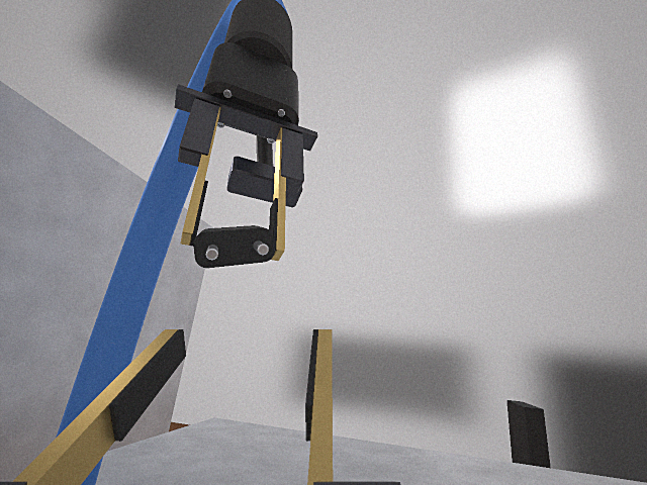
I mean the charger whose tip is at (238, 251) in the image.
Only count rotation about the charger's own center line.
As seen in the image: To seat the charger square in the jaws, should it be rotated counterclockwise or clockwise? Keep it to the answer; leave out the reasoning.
Clockwise
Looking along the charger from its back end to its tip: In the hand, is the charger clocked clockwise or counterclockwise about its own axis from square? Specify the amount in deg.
Clockwise, 16.2°
